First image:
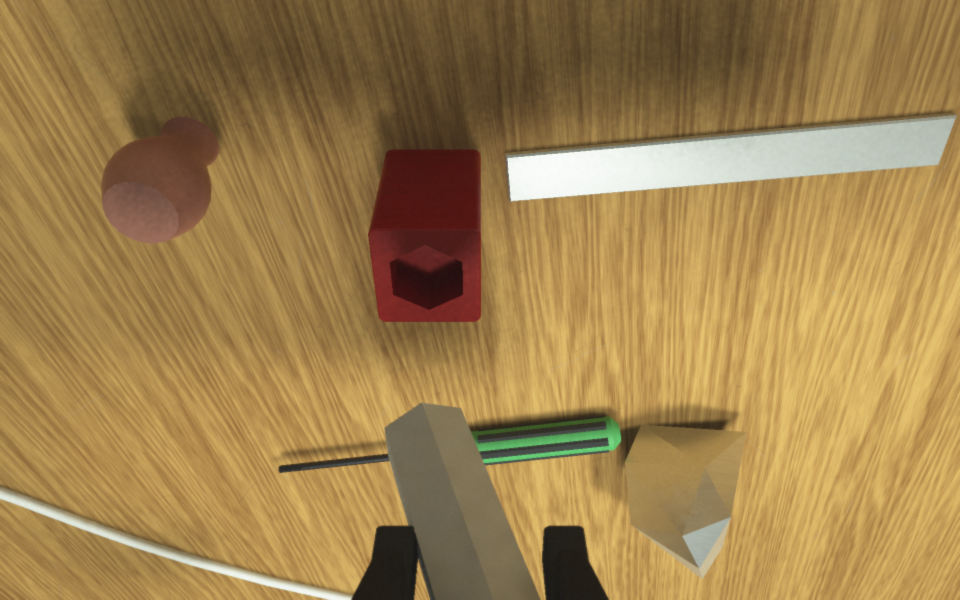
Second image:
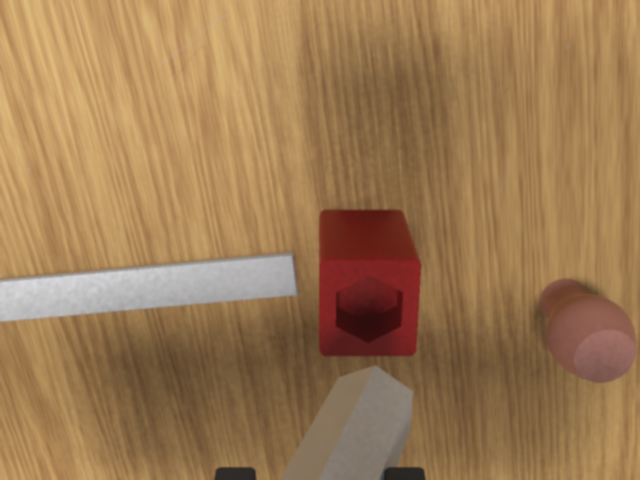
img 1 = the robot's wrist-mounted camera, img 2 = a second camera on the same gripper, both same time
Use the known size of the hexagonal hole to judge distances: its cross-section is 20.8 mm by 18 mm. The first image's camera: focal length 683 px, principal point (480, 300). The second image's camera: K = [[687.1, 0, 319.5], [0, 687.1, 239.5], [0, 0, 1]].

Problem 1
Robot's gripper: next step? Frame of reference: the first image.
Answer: Swing the held peg's rear end 19 deg to the left, pivoting on its tip. Move the held peg 2.0 mm to the left and 2.3 mm nearer to the camera. Then guide it straight in.
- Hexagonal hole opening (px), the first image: (427, 278)
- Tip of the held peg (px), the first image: (422, 427)
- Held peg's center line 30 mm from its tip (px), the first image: (468, 558)
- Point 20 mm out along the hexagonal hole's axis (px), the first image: (421, 332)
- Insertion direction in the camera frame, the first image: [0.00, -0.64, 0.76]
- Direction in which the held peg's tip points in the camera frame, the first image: [-0.32, -0.61, 0.72]
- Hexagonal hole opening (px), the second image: (369, 309)
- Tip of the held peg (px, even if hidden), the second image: (375, 399)
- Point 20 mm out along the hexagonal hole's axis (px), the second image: (374, 347)
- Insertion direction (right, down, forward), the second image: [0.00, -0.37, 0.93]
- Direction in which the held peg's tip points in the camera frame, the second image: [0.32, -0.34, 0.88]
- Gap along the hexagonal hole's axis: 45.6 mm
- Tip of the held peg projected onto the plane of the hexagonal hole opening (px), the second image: (363, 301)
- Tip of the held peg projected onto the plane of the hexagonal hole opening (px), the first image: (434, 286)
